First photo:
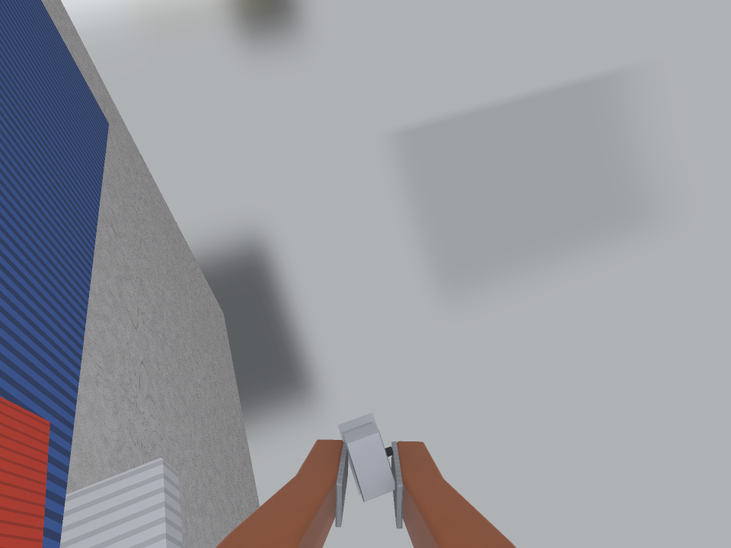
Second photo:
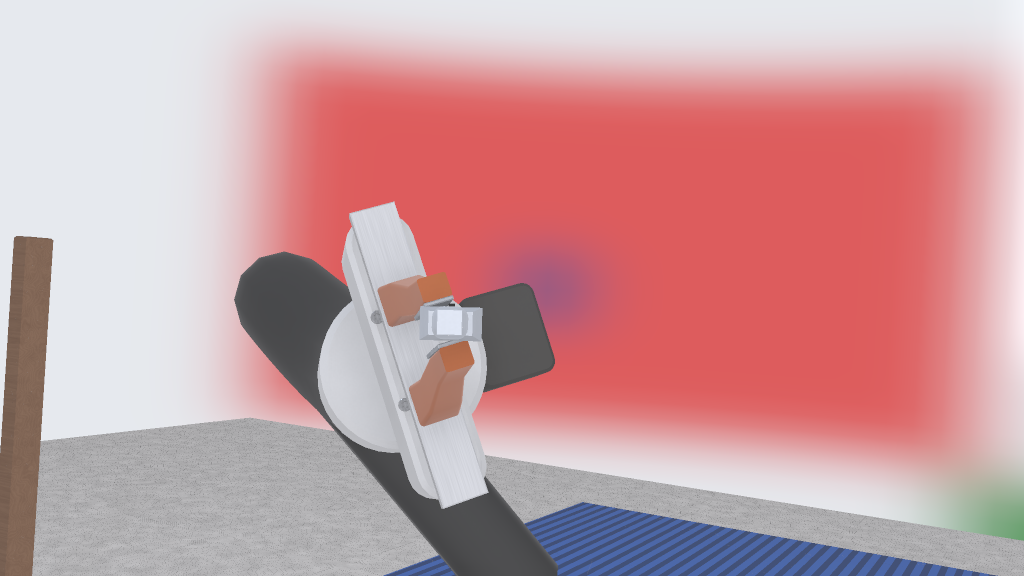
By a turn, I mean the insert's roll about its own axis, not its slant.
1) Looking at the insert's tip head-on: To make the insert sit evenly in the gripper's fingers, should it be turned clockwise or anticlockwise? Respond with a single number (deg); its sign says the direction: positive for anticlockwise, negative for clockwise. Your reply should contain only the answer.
20
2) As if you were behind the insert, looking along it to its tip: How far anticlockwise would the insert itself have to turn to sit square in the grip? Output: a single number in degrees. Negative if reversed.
-20
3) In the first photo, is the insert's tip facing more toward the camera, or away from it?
away
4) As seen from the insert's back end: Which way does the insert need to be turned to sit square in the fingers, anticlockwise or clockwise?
clockwise
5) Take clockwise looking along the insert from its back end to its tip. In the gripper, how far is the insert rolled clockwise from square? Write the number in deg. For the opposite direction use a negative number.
-20
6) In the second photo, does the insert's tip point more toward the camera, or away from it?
toward
